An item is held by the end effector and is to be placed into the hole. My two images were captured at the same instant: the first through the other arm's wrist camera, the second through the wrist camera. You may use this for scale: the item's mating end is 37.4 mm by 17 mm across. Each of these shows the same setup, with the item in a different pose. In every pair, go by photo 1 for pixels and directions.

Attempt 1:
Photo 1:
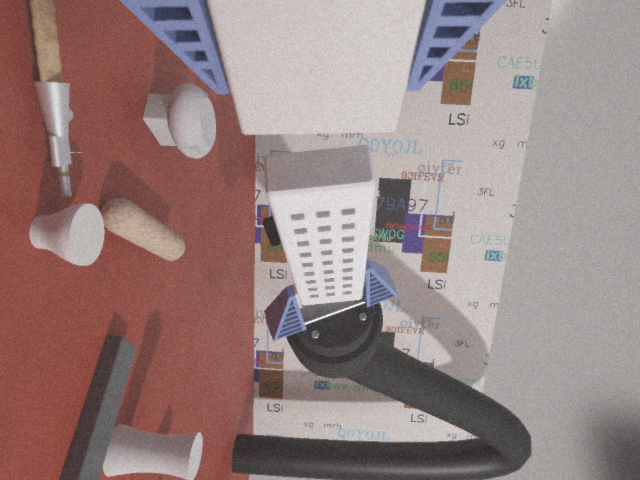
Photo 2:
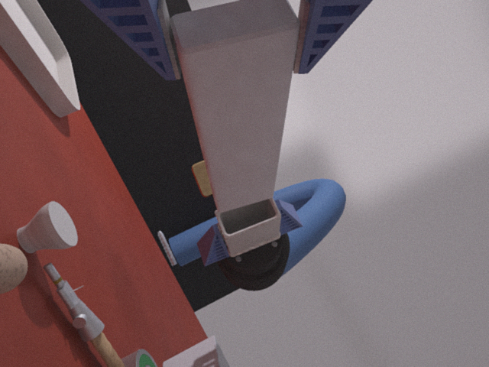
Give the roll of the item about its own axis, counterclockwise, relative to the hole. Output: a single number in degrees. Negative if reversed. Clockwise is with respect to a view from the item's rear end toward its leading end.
-4
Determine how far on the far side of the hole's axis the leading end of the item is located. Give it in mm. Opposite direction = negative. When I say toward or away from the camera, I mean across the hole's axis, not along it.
-4
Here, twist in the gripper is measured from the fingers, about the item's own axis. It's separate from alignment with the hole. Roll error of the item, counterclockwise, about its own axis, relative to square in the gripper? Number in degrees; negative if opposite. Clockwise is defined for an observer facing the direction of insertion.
15

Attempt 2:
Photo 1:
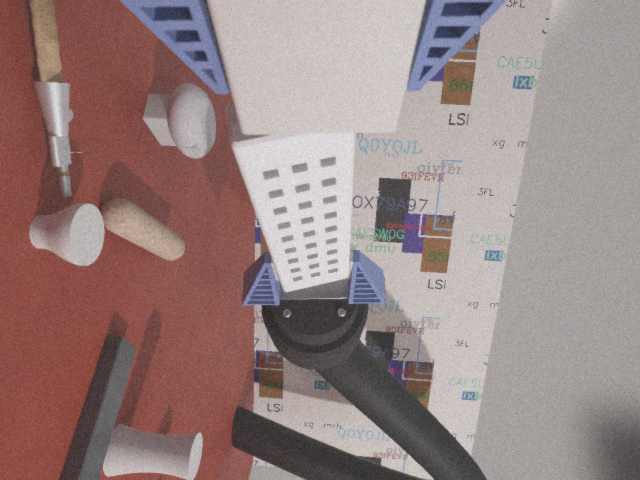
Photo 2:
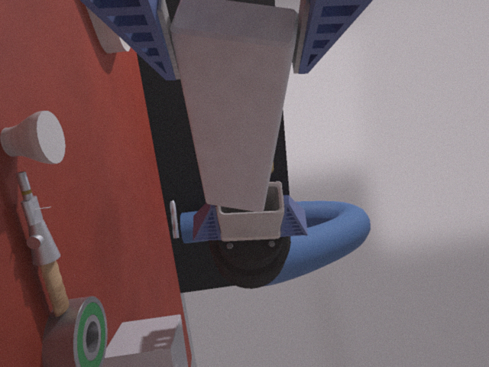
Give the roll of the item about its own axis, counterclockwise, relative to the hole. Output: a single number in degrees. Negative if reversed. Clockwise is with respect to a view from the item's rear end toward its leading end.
-12
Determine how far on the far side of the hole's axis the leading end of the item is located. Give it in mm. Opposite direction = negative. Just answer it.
0
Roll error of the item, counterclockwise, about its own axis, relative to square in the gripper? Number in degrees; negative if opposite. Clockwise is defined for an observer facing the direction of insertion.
-12

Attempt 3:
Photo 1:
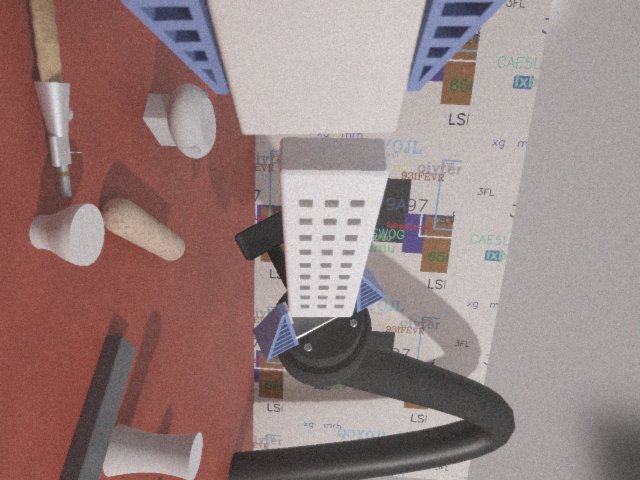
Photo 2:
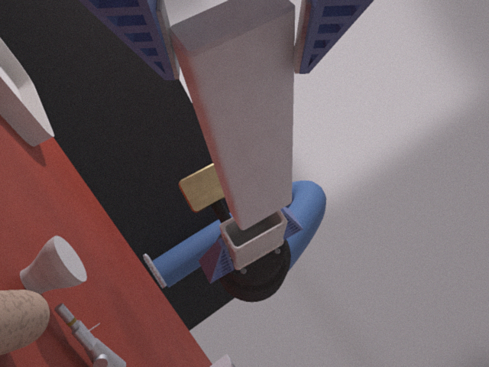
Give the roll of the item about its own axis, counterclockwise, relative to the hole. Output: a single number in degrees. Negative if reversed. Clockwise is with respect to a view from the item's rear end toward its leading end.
0
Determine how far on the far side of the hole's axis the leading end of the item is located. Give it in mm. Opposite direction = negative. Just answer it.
0
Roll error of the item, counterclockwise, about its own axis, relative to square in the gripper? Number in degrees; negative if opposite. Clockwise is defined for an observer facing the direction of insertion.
27
